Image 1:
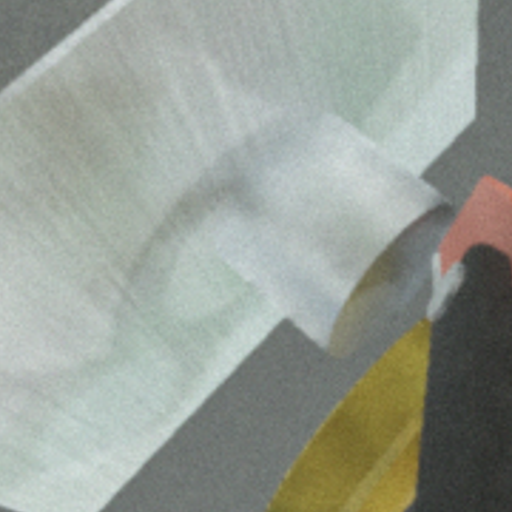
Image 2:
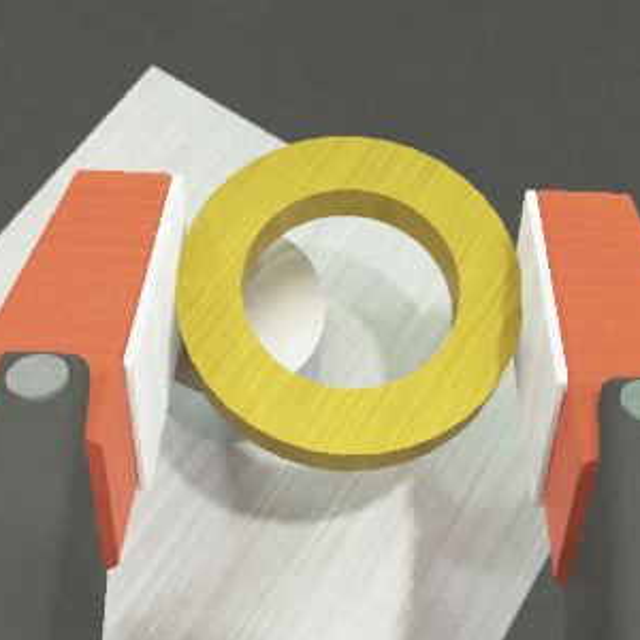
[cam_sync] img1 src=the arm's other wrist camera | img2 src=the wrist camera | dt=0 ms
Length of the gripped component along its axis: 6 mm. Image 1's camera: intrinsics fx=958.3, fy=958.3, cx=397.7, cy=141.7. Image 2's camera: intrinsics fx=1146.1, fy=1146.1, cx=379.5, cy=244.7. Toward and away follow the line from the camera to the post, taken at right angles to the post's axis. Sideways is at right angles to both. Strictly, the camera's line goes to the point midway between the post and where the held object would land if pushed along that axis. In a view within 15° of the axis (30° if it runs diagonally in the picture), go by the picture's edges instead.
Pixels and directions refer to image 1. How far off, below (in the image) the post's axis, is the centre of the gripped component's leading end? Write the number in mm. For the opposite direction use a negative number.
12
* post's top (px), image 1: (395, 280)
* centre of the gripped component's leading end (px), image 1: (373, 422)
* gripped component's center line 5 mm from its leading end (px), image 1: (410, 456)
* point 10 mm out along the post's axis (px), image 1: (468, 340)
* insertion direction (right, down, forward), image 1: [-0.75, -0.56, 0.36]
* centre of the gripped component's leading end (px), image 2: (348, 308)
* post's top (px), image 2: (231, 306)
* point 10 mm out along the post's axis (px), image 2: (228, 266)
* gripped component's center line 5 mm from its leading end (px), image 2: (351, 288)
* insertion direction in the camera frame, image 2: [-0.09, 0.45, 0.89]
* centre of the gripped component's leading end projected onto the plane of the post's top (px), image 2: (343, 335)
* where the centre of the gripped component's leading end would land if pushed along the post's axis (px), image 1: (321, 376)

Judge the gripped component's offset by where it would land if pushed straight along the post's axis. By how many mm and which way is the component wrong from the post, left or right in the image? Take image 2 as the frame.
12 mm right

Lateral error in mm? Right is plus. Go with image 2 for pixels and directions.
12 mm
